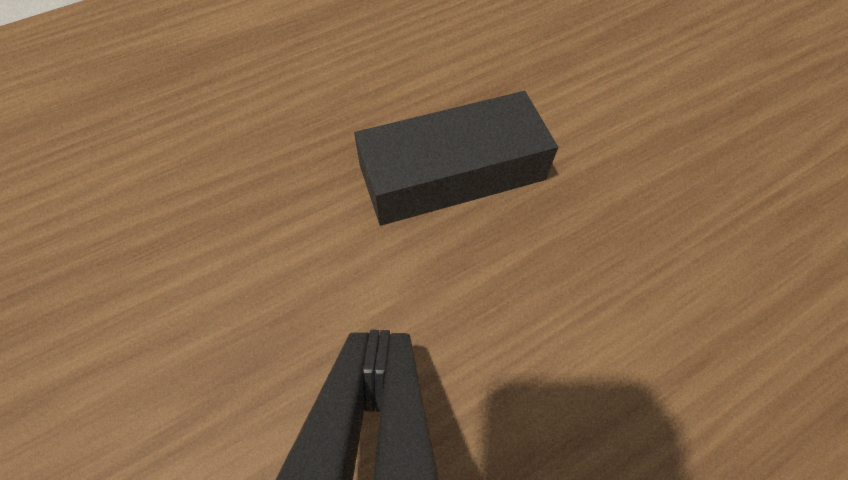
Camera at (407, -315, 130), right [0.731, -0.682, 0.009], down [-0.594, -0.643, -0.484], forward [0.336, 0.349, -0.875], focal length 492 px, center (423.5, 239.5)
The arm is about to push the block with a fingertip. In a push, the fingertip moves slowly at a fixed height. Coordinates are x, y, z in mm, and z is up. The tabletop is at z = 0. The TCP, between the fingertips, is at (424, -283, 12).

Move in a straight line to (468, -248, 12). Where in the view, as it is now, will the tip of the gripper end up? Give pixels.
(417, 168)

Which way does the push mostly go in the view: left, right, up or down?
up

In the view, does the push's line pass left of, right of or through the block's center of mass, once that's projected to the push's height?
Left of it

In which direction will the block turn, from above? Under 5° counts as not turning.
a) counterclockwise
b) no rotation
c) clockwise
c

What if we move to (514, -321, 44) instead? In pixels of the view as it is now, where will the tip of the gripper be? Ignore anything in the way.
(794, 158)
